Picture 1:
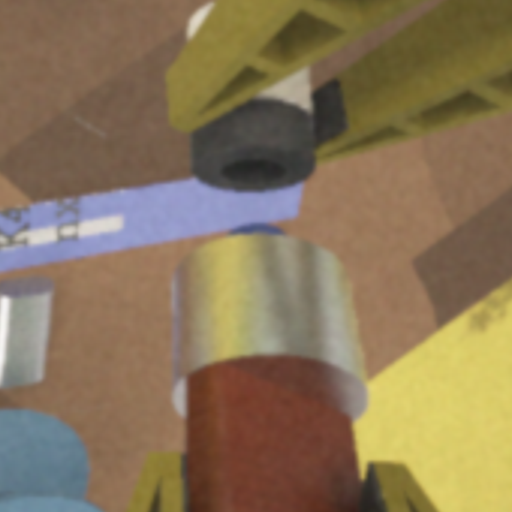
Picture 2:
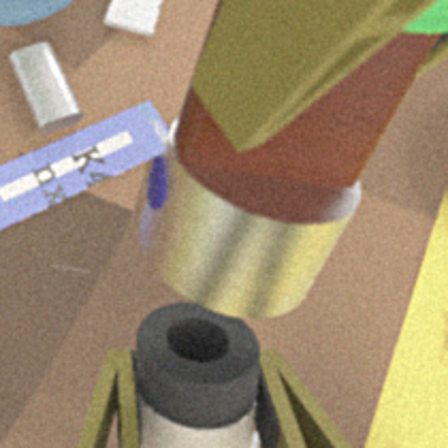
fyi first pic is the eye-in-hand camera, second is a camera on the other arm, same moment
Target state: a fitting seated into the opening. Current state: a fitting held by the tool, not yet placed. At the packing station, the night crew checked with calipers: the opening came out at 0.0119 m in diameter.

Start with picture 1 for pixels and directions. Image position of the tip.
[256, 242]

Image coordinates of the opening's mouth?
[252, 171]

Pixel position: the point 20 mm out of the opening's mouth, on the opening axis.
[258, 281]

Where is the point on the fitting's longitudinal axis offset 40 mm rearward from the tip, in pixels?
[277, 482]

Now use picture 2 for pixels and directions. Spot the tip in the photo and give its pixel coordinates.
[209, 280]

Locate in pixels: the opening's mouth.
[197, 339]

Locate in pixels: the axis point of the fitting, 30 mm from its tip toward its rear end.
[267, 149]

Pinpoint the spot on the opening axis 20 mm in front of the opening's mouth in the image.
[203, 245]

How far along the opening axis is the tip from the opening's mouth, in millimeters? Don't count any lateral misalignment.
14 mm

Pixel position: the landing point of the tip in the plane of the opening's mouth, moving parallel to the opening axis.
[204, 343]

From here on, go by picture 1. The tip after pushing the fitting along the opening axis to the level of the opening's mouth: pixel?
[252, 168]

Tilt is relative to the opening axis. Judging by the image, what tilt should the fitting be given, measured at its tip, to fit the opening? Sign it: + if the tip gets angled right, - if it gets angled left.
2°

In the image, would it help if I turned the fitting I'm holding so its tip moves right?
Yes

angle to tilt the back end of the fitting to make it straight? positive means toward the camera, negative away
-18°

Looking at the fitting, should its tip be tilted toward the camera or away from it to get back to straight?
toward

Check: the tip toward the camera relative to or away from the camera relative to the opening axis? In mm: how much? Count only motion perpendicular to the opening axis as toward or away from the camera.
Toward, 2 mm

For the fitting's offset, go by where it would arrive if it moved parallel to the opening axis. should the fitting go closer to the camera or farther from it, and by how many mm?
farther from the camera, 2 mm

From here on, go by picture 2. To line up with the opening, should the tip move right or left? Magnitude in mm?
Left, 1 mm
